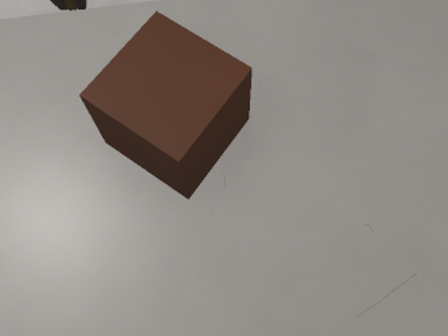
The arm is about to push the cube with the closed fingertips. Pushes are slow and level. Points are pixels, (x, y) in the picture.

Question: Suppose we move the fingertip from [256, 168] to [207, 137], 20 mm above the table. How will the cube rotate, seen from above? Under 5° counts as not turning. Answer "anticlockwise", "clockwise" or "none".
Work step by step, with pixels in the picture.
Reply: In the picture, it goes mostly left.
The center of mass is at [173, 108]. Projected to the push's height, it's at [174, 115].
The push's line passes through the center of mass.
Pushing left, through the center of mass, slides it with almost no turn.
Answer: none
